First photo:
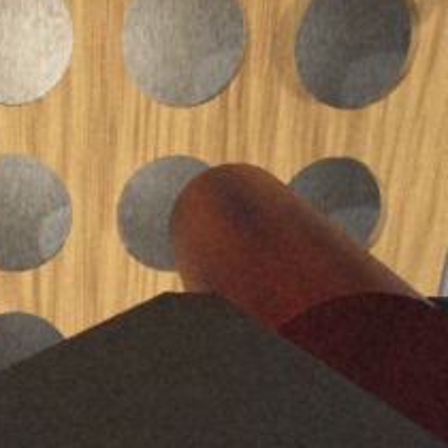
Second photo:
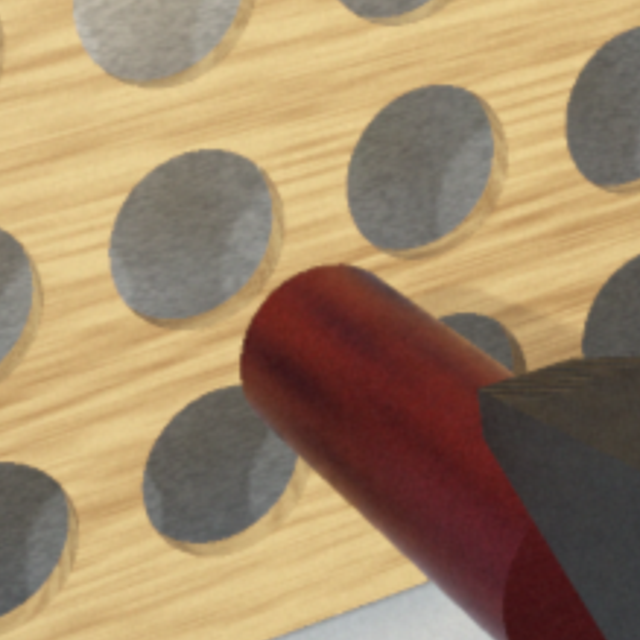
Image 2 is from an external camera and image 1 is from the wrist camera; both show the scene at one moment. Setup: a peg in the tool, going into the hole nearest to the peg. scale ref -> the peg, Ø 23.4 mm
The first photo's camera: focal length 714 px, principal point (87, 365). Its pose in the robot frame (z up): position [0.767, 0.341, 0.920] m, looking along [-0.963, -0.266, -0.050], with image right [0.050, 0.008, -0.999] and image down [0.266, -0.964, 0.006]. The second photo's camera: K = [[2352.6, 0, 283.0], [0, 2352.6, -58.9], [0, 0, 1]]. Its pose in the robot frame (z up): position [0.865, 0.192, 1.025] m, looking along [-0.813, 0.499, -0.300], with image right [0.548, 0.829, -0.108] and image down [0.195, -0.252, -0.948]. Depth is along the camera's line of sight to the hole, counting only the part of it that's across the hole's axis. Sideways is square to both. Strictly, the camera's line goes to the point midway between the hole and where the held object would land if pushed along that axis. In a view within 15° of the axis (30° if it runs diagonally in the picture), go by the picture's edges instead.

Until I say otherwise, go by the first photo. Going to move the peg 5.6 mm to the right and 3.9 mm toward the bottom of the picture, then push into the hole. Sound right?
Not yet. That move goes the wrong way. Tilt the peg's back end 3 deg to the right, pivoting on its tip. Shift the peg 5.6 mm to the left and 3.9 mm toward the bottom of the picture. Then push it straight in.
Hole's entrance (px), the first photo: (174, 215)
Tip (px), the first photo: (231, 228)
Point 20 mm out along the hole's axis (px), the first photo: (190, 236)
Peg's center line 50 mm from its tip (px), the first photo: (304, 333)
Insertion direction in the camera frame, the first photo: [-0.05, -0.40, 0.91]
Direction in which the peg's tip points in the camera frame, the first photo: [0.01, -0.42, 0.91]
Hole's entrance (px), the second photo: (198, 240)
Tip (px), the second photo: (325, 352)
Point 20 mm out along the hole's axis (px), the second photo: (259, 293)
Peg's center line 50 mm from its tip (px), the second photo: (516, 510)
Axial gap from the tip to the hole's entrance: 29.8 mm
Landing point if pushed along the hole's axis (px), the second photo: (229, 269)
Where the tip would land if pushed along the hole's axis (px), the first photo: (200, 197)
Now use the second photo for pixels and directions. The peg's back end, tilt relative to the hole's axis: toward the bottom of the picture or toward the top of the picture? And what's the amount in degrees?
Up, 1 deg
